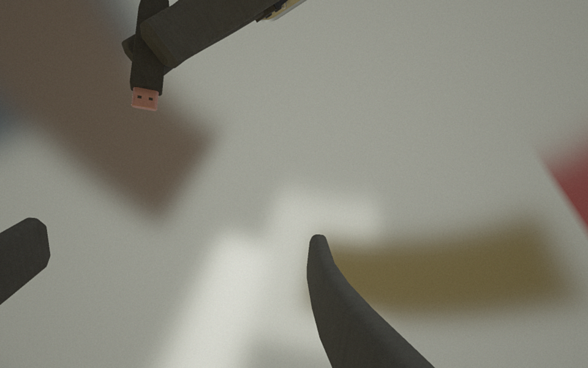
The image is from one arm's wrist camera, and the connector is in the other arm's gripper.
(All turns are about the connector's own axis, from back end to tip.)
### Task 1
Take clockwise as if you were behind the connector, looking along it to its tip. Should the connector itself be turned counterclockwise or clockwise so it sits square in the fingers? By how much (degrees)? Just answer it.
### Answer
Counterclockwise, 25.7°
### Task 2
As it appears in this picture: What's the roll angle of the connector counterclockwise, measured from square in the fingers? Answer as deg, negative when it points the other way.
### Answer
25.7
